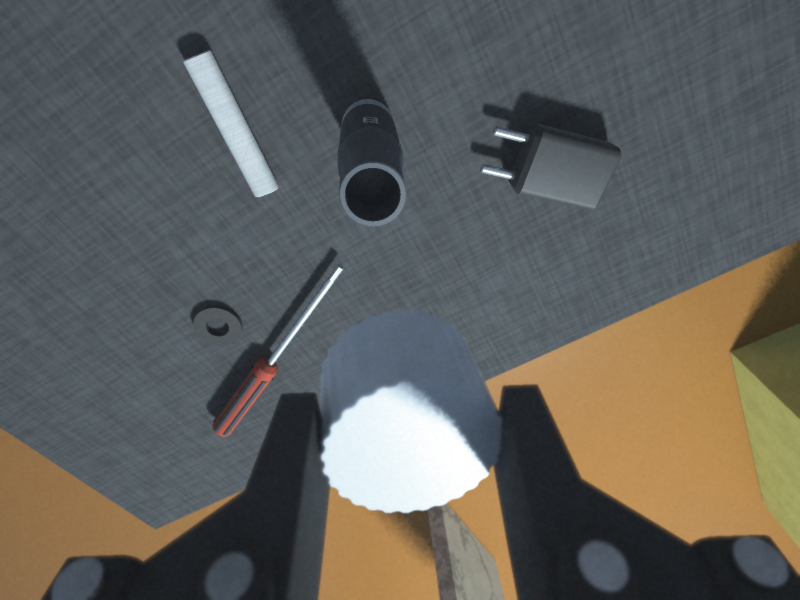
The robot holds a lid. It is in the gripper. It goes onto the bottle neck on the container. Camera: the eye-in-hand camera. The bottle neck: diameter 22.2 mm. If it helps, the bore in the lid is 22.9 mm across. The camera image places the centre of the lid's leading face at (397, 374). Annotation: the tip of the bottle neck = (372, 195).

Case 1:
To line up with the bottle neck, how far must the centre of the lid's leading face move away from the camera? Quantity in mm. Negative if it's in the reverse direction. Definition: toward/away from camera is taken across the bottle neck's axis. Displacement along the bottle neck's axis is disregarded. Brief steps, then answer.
Leading end at (397, 374), bottle neck at (372, 195)
Gap along the axis ≈ 87.4 mm
Pushed straight on, it lands at (379, 196)
Its miss has a component of 2.0 px away from the camera
Scale that way ≈ 2.94 px/mm
Offset = 2.0 / 2.94 = 0.7 mm
So: -0.7
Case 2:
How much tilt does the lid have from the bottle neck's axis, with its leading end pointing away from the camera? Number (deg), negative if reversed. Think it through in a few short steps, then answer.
If it were straight, the lid would be seen about 41° from end-on
It's seen about 40° from end-on
Its rear end leans 41 - 40 = 1° toward the camera, so its leading end points away from the camera
So: 1
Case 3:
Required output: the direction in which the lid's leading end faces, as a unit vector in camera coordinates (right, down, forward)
[-0.15, -0.50, 0.85]
